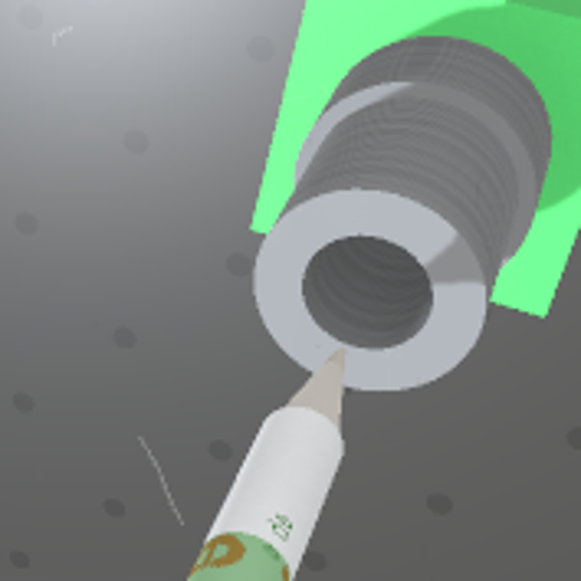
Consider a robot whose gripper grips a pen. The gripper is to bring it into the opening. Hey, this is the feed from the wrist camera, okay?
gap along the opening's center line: 11 mm
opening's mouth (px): (366, 293)
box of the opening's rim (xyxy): [302, 235, 432, 349]
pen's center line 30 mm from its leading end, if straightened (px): (269, 513)
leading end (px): (341, 350)
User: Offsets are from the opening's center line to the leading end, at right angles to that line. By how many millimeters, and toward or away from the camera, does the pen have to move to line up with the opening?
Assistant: 1 mm toward the camera.
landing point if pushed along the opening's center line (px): (364, 299)
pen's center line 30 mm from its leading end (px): (269, 513)
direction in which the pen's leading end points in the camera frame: [0.43, -0.47, 0.77]
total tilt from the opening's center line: 0°
